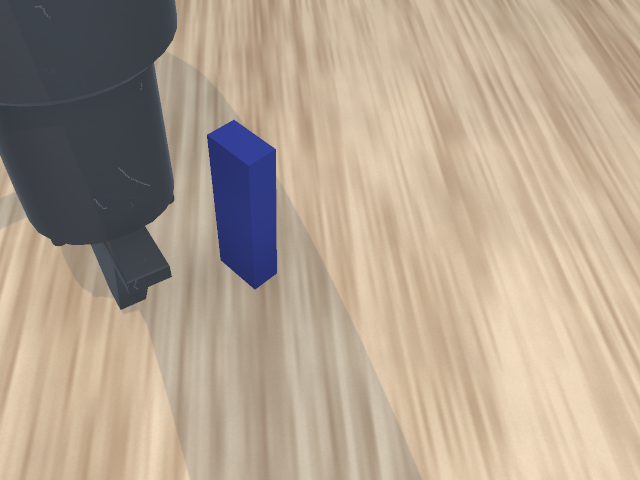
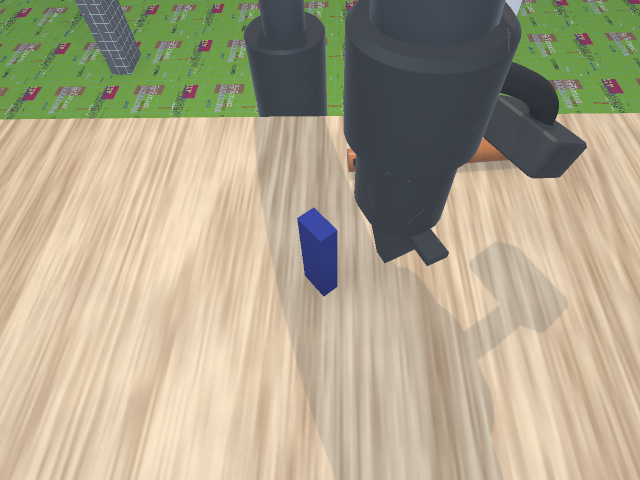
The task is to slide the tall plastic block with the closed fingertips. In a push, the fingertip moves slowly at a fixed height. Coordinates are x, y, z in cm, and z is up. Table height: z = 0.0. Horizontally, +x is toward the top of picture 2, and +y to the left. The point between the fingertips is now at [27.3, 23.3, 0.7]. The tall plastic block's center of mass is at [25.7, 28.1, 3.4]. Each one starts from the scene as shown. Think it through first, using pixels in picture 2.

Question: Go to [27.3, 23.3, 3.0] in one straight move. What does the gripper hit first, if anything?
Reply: Path of the gripper's tip: [386, 255] to [390, 237]
Height above the table: 0.7 cm to 3.0 cm
Nothing is in the way.
Answer: Nothing

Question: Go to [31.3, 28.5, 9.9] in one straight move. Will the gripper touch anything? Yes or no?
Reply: Path of the gripper's tip: [386, 255] to [307, 116]
Height above the table: 0.7 cm to 9.9 cm
Nothing is in the way.
Answer: No
